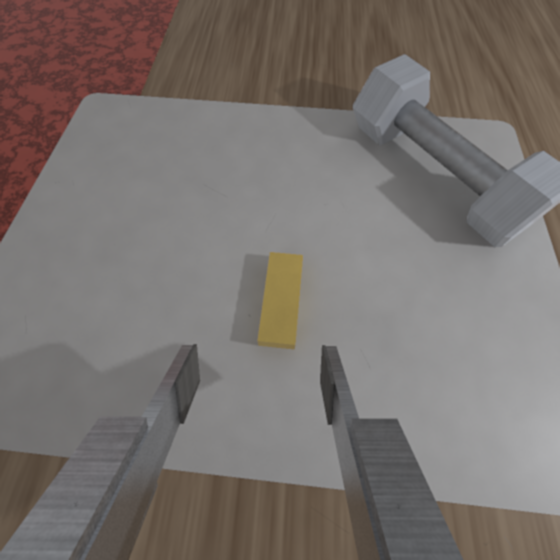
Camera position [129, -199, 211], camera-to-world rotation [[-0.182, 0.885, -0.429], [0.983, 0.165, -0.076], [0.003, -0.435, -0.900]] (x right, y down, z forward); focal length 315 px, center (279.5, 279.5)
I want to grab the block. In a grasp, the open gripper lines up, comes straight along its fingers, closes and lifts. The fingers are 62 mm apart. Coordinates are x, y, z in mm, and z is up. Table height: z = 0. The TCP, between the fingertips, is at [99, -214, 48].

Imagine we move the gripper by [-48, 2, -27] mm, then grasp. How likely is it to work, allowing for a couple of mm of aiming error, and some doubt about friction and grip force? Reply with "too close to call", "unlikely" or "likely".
too close to call
